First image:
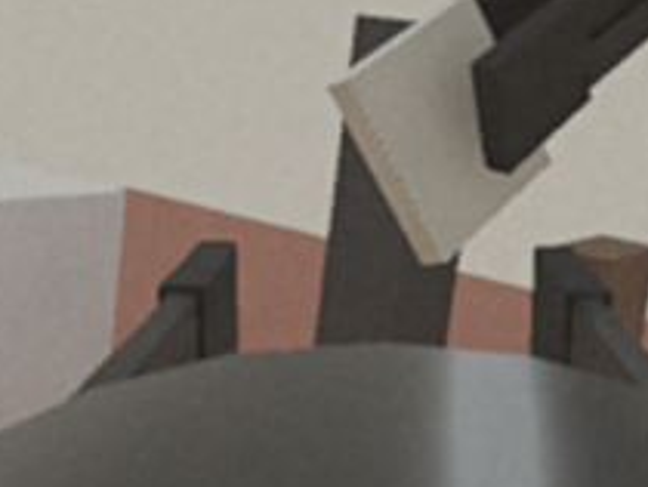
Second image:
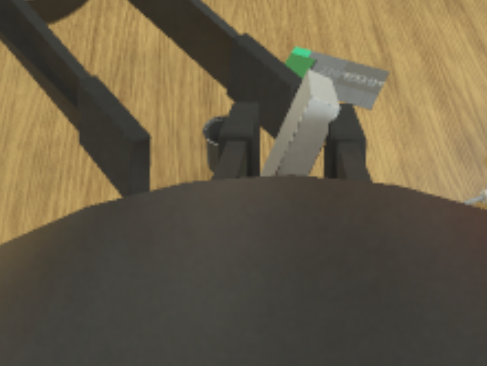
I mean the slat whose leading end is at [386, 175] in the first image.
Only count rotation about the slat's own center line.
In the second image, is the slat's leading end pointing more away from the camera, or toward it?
Away

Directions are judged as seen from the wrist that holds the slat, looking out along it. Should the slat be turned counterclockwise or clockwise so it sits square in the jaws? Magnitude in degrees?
Counterclockwise, 23°
